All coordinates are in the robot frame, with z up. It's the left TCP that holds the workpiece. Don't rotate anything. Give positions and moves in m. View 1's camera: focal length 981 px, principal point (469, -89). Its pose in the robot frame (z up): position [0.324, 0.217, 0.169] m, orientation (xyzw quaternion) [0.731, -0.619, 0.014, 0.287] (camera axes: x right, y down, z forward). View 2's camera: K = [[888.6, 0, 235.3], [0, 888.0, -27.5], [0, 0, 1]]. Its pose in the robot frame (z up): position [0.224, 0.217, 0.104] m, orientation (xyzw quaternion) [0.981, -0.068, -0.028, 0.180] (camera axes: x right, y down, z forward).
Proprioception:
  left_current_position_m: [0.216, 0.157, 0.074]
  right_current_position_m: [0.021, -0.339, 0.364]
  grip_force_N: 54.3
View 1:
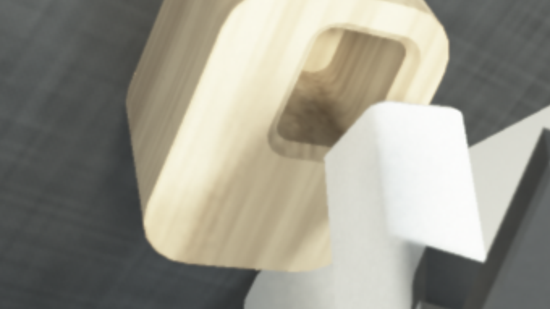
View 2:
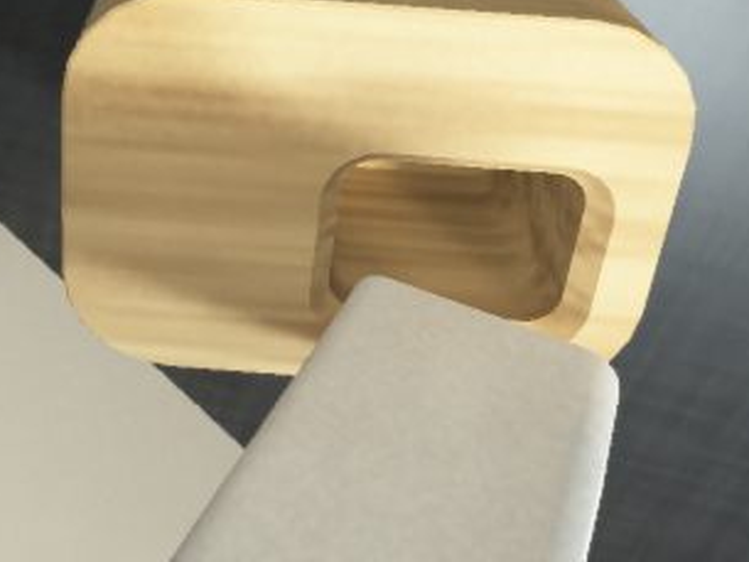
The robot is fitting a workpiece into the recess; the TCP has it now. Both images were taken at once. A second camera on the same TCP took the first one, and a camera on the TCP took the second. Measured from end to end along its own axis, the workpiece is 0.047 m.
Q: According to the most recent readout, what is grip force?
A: 54.3 N
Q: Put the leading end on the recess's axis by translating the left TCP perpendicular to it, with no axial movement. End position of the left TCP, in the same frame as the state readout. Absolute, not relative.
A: [0.217, 0.162, 0.074]
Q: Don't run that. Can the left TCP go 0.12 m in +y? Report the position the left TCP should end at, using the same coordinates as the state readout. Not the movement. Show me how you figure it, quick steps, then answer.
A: Now at [0.216, 0.157, 0.074]
Move by [0.000, 0.120, 0.000]
x: 0.216 + 0.000 = 0.216
y: 0.157 + 0.120 = 0.277
z: 0.074 + 0.000 = 0.074
So: [0.216, 0.277, 0.074]
